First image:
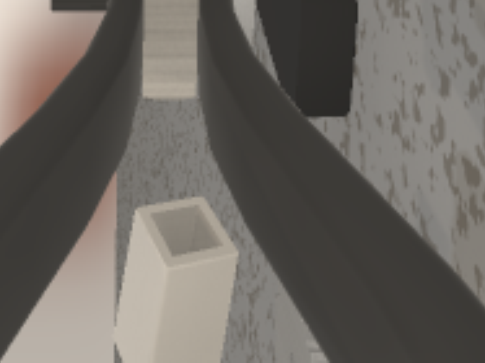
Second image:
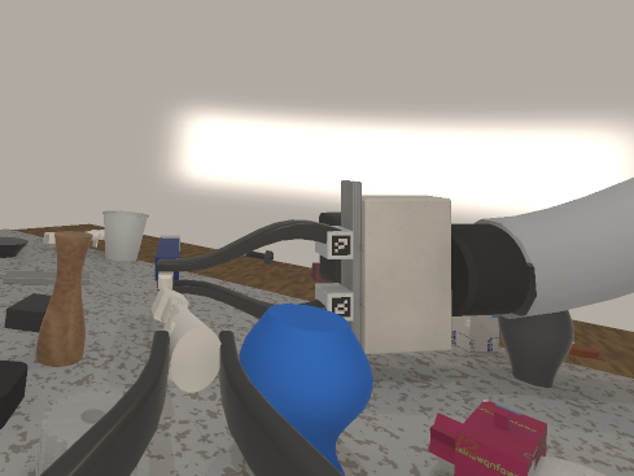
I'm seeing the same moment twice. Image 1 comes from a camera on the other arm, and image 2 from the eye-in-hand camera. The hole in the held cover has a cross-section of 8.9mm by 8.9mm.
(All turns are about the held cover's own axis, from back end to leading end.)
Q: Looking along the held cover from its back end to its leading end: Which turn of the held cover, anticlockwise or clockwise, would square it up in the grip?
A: anticlockwise
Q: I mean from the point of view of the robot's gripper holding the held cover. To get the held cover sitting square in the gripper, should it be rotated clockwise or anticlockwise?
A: anticlockwise
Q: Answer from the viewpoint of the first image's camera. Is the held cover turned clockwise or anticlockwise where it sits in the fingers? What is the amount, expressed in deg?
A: anticlockwise, 24°
